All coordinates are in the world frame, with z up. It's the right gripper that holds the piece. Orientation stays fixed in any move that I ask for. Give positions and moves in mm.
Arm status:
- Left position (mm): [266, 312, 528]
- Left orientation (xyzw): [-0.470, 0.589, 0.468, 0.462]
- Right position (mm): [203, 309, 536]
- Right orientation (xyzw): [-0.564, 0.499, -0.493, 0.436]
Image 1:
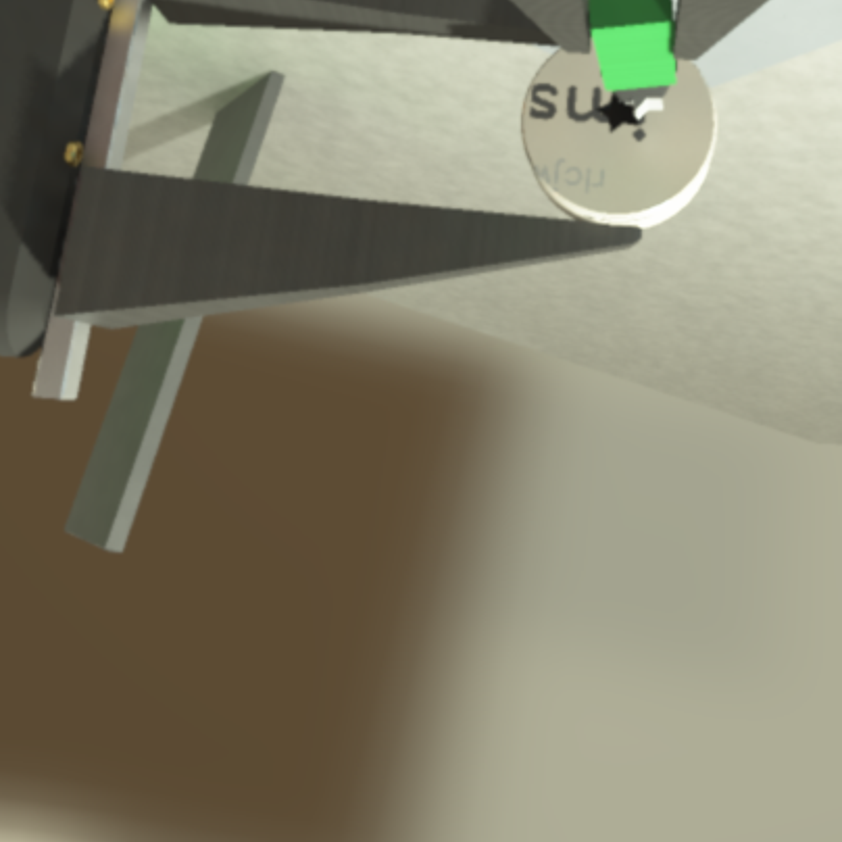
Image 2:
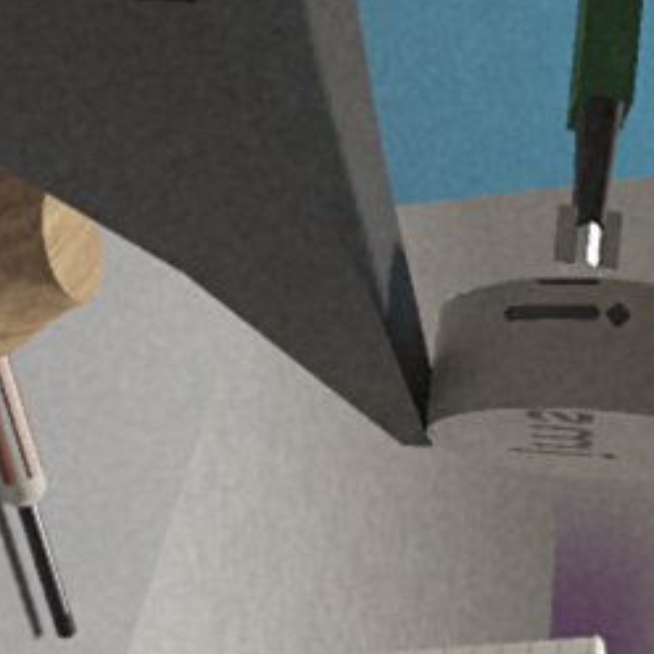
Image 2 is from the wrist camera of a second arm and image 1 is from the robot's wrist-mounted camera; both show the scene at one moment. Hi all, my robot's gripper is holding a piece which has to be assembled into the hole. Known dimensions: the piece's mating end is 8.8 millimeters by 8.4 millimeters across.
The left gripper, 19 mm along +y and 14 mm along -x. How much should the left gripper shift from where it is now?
[-14, 19, 0]
